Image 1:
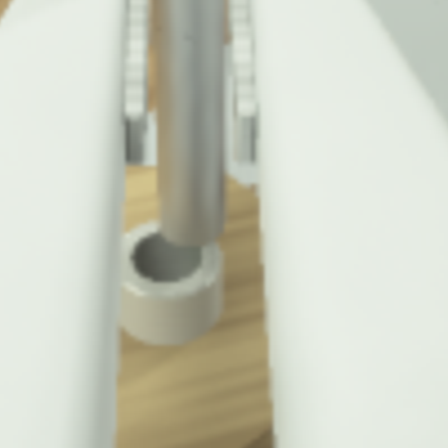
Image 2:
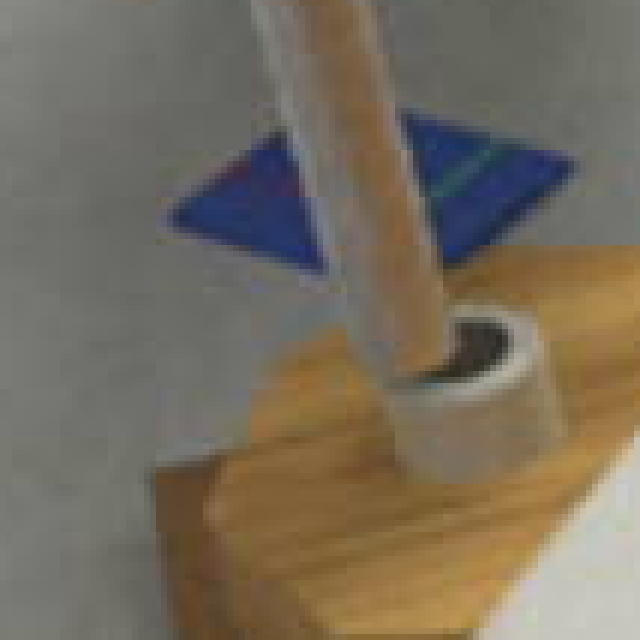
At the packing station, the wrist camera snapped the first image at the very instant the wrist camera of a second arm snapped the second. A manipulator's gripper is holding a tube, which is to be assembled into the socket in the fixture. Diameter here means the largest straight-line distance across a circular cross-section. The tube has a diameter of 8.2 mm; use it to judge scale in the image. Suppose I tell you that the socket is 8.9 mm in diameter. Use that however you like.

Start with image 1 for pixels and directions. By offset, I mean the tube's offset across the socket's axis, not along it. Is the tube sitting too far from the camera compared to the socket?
Yes
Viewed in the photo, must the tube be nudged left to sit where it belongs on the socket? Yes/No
Yes
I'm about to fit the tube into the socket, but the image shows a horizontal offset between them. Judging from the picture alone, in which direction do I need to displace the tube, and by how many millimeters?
Left, 3 mm.
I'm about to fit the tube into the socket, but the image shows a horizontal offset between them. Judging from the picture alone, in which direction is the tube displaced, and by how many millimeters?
Right, 3 mm.
